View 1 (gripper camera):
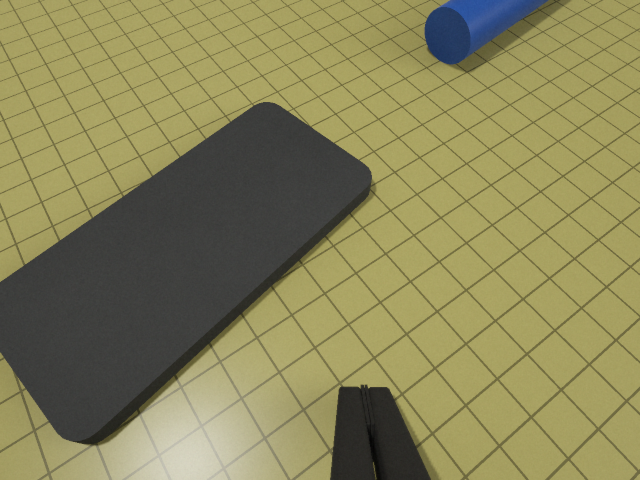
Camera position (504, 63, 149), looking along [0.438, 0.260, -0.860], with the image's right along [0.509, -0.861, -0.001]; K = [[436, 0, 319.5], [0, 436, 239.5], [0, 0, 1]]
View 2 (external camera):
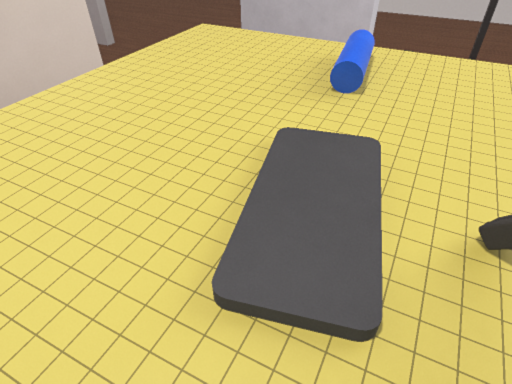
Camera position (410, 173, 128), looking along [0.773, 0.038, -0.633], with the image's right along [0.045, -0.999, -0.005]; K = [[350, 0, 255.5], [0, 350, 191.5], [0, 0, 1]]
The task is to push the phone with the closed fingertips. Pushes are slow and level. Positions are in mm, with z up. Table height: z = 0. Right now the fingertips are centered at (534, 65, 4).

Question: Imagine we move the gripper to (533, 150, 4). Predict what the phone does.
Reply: It slides, and turns clockwise by about 25° (seen from above).

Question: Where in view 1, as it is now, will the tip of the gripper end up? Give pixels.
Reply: (156, 281)

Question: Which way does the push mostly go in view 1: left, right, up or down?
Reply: left

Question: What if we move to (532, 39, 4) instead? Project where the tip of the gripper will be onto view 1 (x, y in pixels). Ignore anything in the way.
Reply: (437, 452)

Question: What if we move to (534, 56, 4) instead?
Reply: (389, 417)
